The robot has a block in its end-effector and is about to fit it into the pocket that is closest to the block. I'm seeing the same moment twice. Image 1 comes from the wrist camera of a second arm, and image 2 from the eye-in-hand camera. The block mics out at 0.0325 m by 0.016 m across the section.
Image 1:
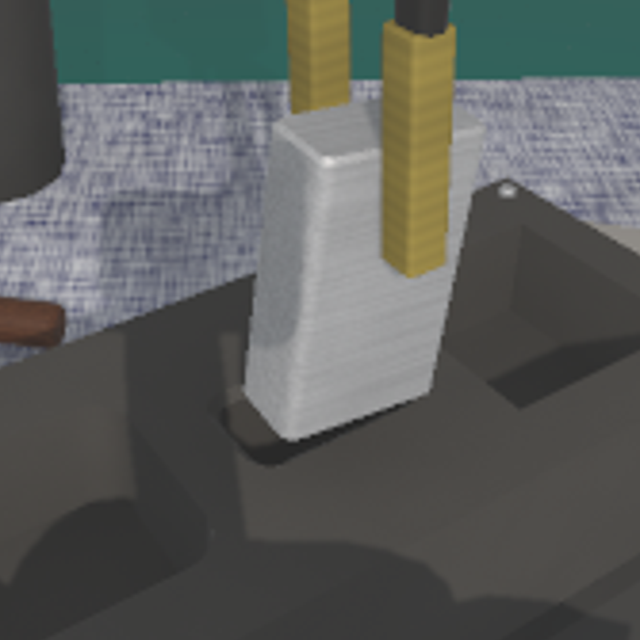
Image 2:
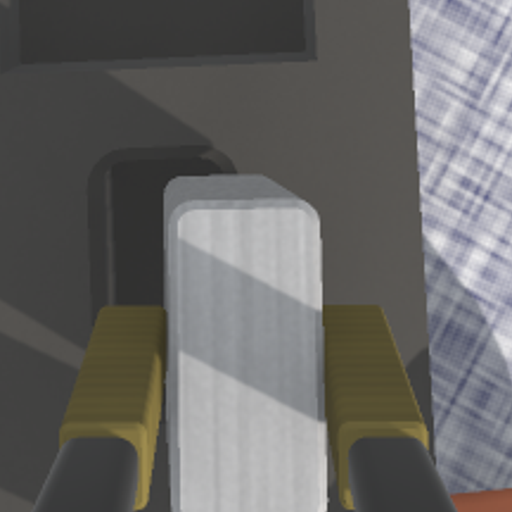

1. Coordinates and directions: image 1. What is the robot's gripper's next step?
Tilt the block's back end 5 degrees to the left, pivoting on its tip. Shift the block 4.4 mm to the left and 6.4 mm further from the camera. Then push it straight in.
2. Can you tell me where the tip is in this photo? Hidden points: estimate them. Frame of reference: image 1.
(337, 392)
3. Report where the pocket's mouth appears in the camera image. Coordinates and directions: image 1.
(313, 398)
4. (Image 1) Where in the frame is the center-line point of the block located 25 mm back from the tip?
(355, 279)
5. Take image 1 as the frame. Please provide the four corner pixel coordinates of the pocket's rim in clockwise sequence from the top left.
(210, 405), (356, 342), (415, 392), (263, 463)
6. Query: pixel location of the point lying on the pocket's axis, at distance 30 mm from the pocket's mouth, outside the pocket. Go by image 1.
(316, 269)
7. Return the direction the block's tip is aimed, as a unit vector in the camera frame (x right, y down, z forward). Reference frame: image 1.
[-0.07, 0.87, 0.49]
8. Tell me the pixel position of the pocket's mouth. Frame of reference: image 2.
(167, 283)
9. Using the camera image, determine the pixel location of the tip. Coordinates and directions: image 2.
(222, 295)
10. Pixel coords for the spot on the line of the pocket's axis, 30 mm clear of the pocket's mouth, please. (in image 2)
(161, 333)
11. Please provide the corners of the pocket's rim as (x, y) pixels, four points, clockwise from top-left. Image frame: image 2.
(99, 163), (224, 158), (235, 406), (108, 411)
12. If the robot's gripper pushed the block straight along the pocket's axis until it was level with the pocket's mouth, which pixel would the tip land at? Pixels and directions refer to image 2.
(221, 284)
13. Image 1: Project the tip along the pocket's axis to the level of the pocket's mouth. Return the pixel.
(335, 423)
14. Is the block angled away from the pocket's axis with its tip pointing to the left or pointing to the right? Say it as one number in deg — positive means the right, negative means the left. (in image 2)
-2
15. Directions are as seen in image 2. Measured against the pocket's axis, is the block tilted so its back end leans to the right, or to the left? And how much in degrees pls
2 degrees right
